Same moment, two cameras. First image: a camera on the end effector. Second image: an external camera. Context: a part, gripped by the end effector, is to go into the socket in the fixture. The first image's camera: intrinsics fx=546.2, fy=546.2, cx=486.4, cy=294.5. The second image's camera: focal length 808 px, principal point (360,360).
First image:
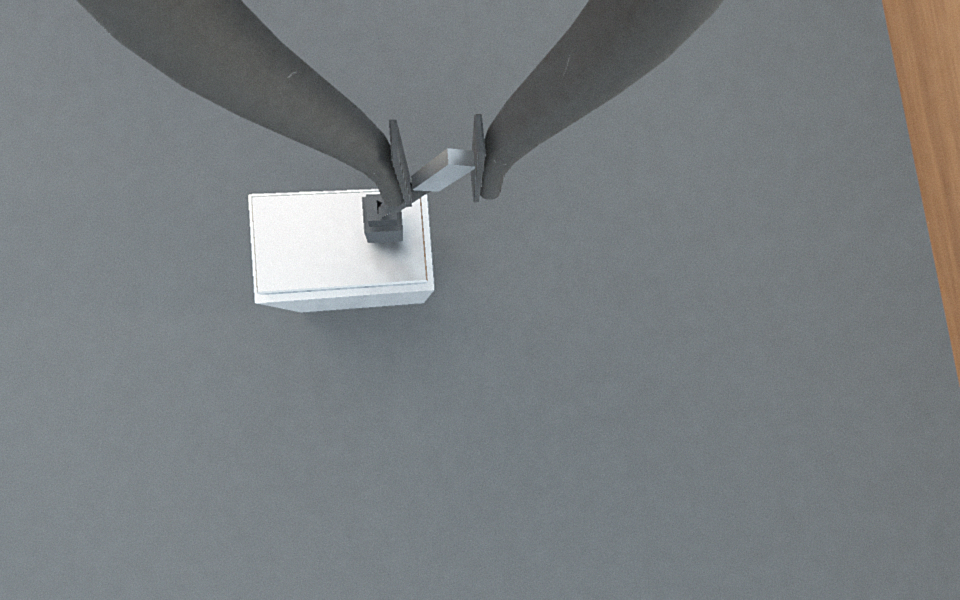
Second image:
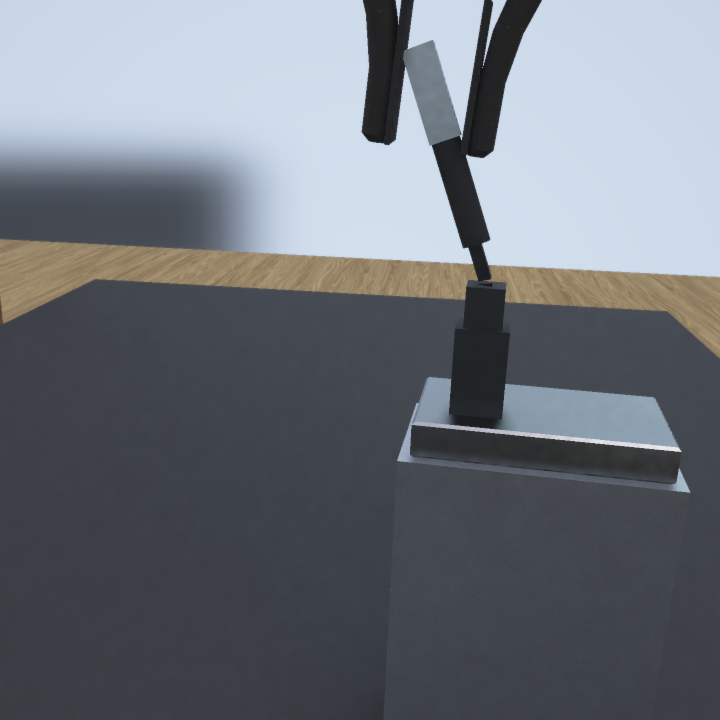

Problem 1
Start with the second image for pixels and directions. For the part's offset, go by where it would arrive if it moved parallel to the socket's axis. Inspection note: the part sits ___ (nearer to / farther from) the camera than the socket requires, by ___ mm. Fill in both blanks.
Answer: Farther from, 2.7 mm
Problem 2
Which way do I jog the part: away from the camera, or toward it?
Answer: toward
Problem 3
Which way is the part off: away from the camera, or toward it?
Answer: away
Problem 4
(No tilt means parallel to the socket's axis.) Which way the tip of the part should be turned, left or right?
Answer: It should be turned to the left.
